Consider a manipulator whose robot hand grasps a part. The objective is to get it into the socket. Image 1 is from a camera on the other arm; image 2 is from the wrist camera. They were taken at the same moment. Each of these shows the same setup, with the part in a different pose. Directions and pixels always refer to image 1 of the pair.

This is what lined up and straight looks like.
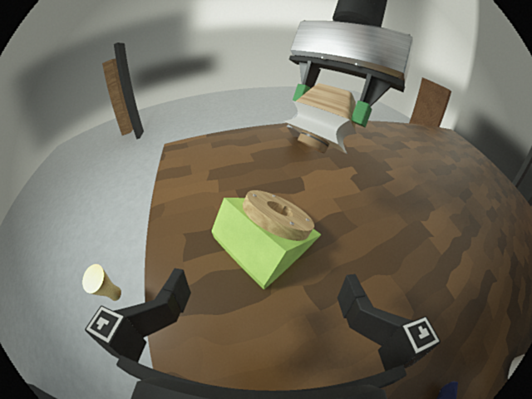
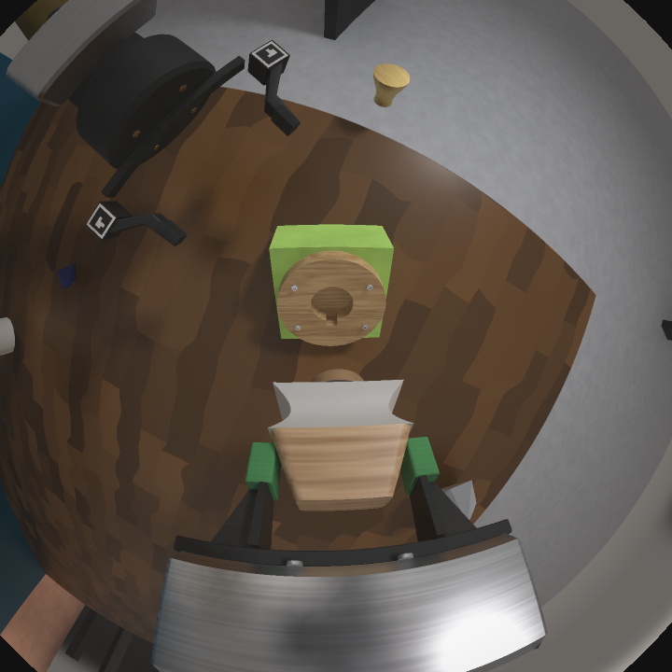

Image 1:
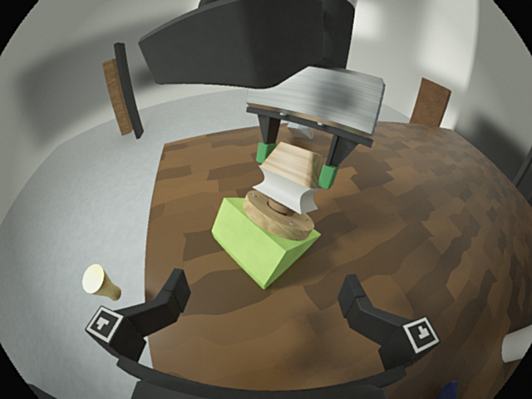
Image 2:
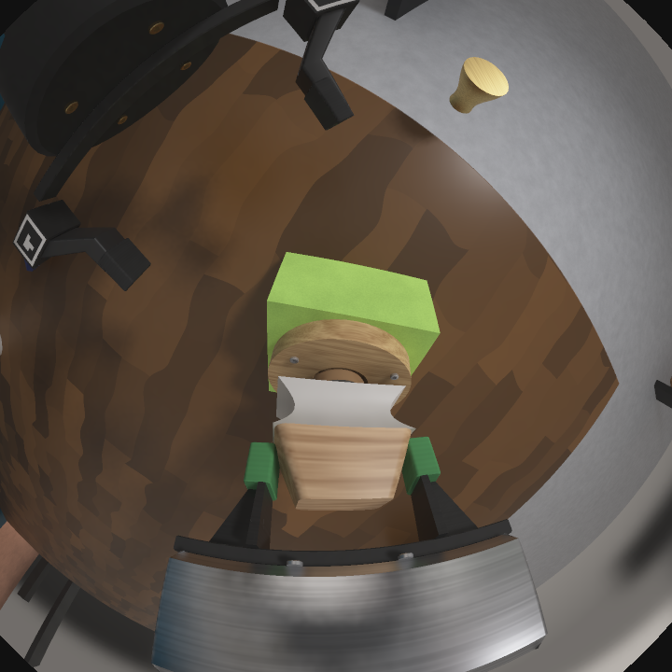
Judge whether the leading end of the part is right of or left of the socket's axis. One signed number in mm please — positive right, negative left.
+1.3

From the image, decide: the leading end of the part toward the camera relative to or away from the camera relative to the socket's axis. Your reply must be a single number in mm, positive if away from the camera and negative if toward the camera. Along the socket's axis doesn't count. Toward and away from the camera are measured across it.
-1.7

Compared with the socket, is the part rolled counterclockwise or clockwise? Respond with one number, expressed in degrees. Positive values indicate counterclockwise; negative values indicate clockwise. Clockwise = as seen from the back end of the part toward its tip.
-1

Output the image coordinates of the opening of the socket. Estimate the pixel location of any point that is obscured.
[280, 208]

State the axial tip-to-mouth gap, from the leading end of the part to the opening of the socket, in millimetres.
2.3 mm

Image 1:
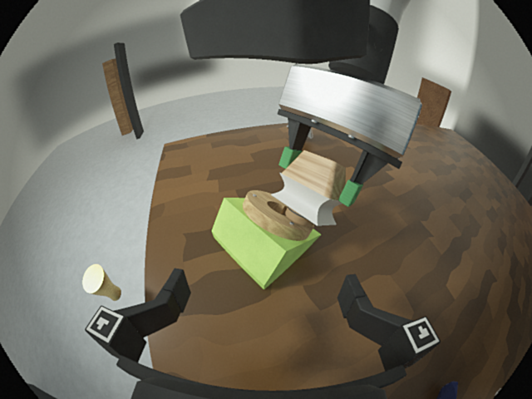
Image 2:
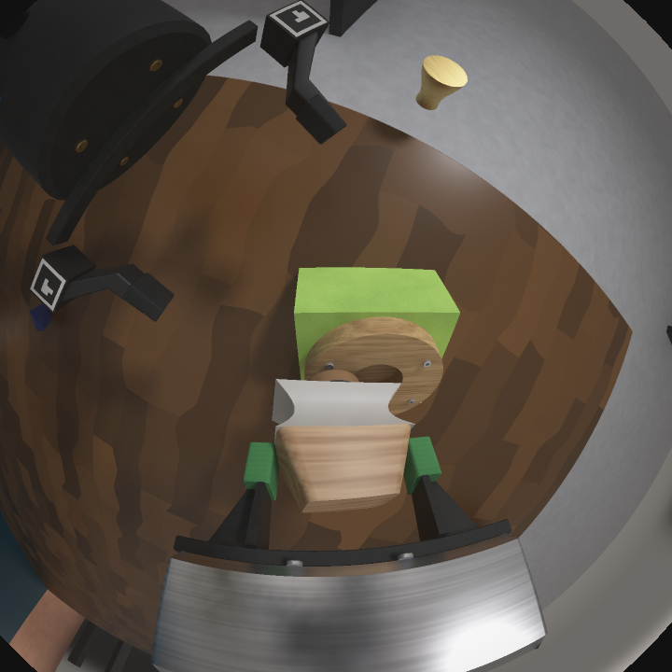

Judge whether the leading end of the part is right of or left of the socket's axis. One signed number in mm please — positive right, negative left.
+21.1

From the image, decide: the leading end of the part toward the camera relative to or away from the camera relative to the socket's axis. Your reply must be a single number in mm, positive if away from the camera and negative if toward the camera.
-10.7

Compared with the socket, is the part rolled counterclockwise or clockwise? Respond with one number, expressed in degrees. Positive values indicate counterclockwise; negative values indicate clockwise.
-11

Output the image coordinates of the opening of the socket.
[280, 208]

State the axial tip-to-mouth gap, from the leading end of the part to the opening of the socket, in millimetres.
3.0 mm

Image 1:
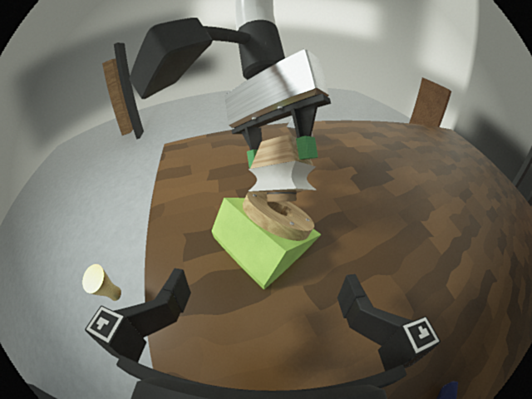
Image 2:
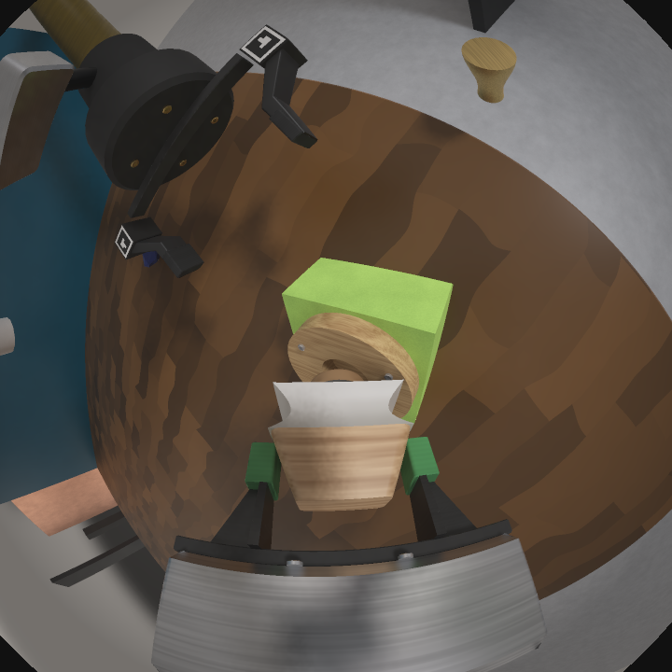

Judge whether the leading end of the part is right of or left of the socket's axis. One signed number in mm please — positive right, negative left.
-1.7

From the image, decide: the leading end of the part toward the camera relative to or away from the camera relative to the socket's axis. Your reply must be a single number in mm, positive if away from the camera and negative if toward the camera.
-3.6

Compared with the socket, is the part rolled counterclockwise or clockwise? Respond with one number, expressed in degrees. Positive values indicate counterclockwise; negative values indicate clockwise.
-8

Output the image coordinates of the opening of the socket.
[280, 208]

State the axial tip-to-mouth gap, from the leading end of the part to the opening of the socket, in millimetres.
8.4 mm

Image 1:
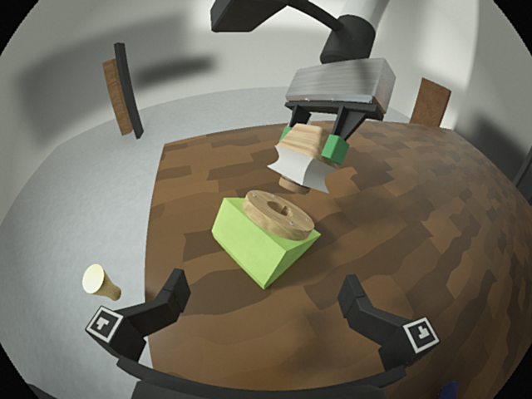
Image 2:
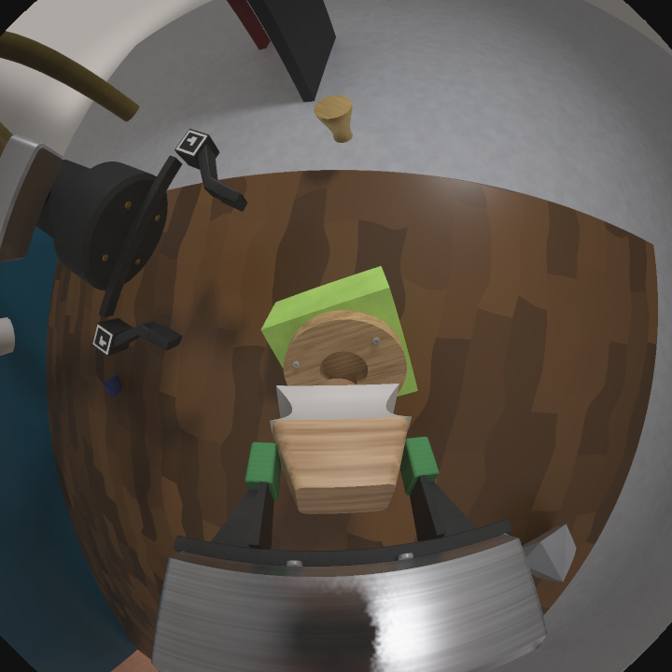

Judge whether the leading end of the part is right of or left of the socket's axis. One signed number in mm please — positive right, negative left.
+2.0

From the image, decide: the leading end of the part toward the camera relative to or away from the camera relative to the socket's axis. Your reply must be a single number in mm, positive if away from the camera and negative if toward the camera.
-3.0

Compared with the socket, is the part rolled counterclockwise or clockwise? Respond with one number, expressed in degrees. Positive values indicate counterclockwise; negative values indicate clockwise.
-22

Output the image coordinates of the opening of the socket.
[280, 208]

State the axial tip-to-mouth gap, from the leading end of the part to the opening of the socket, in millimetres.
24.0 mm
